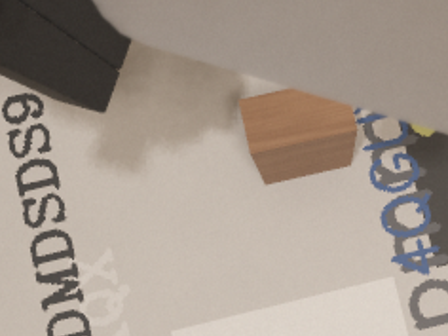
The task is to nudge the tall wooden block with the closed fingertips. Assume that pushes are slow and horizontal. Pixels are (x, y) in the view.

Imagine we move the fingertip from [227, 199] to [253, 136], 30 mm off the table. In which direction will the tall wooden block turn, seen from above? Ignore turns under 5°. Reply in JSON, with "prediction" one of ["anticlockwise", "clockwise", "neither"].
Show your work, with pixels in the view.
In the view, it goes mostly up.
The center of mass is at [300, 136].
The push's line passes left of the center of mass.
Pushing up, left of the center of mass, turns it clockwise.
Answer: {"prediction": "clockwise"}
